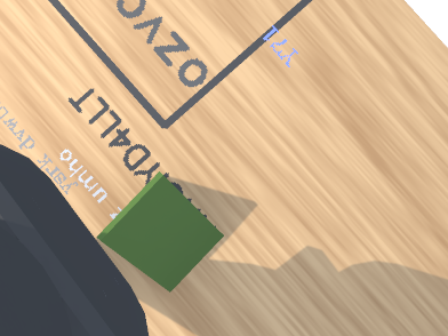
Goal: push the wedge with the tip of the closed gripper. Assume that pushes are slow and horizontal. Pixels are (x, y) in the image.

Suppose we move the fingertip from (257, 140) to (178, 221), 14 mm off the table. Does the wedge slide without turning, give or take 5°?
No
